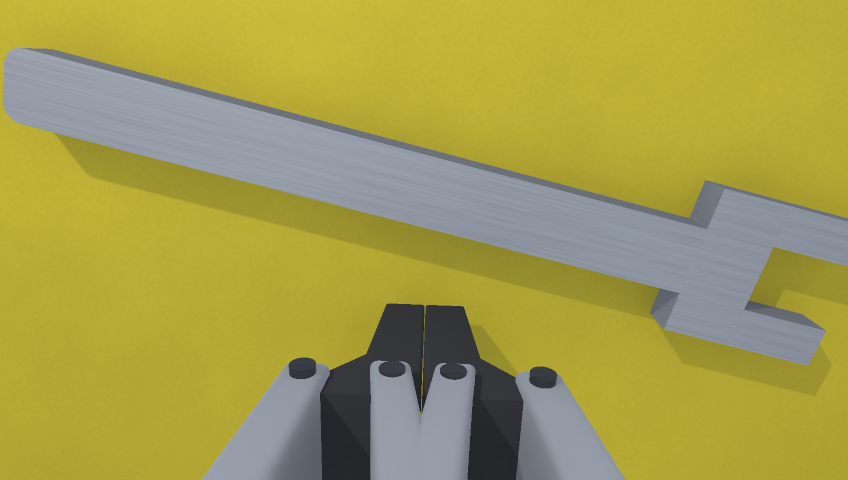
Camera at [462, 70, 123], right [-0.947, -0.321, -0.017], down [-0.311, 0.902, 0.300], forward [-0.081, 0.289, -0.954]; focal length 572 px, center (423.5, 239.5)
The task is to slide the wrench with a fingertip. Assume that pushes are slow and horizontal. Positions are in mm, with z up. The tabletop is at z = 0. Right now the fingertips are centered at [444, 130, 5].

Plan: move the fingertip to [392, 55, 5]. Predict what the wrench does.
It slides, and turns counterclockwise by about 25° (seen from above).

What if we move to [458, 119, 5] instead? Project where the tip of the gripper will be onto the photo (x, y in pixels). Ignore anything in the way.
[380, 286]

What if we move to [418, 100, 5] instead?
[579, 263]
